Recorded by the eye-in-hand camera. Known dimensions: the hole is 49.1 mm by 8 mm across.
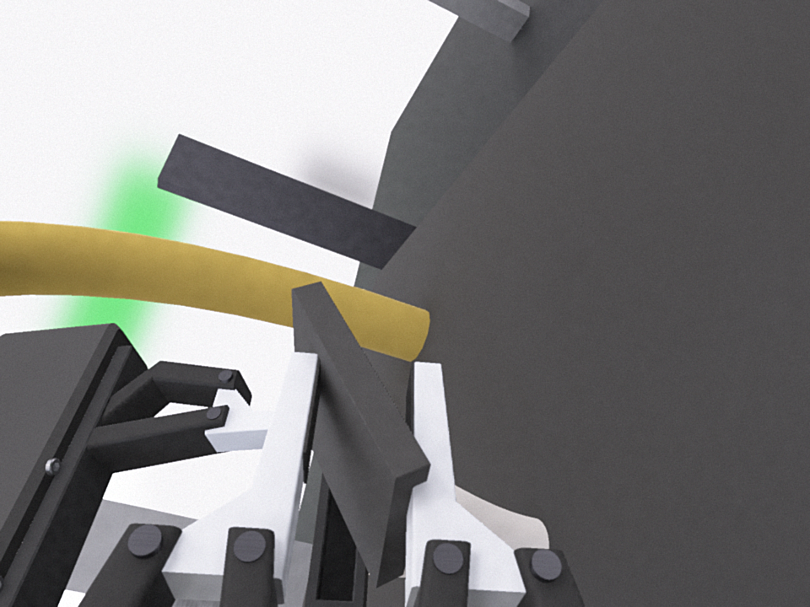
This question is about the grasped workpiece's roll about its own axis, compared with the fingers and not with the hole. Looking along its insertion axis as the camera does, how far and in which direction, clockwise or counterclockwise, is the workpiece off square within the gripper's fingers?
It's 28.8° counterclockwise off square in the fingers.

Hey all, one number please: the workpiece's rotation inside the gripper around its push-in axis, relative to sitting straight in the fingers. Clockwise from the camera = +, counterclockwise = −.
-28.8°

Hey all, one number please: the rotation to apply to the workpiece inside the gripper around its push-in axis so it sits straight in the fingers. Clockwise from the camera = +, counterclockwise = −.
28.8°

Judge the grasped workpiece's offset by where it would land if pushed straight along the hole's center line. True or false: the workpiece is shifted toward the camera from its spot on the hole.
True

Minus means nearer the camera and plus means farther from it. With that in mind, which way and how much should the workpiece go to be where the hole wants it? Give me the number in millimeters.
+3 mm

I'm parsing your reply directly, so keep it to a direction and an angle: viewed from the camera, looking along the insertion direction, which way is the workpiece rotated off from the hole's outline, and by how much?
counterclockwise 28.8°
